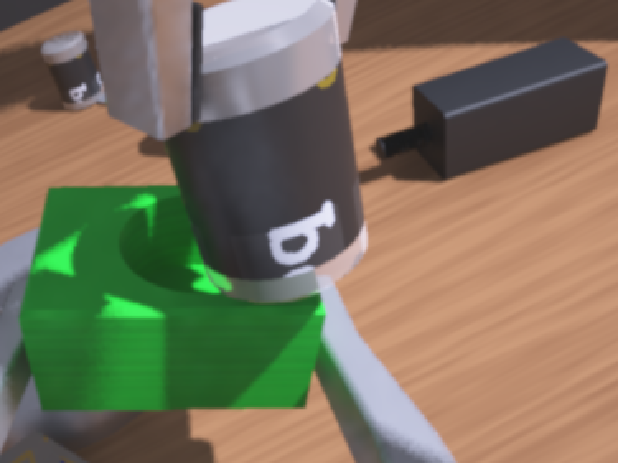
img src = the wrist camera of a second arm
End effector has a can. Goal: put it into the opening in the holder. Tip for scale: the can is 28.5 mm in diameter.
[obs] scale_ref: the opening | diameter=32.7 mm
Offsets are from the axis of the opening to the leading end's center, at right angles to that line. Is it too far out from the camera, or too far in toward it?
Too far in toward the camera, 12.9 mm.
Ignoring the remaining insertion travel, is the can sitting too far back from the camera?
No.
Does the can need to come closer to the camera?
No.
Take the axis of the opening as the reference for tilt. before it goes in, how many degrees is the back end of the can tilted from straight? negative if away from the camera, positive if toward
-5.4°
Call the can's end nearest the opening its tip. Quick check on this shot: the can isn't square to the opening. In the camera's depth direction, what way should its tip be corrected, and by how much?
Away from the camera, 5.4°
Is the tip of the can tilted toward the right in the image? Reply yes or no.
yes
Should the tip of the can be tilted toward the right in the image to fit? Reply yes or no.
no
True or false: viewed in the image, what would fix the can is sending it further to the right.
False
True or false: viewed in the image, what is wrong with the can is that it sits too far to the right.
True
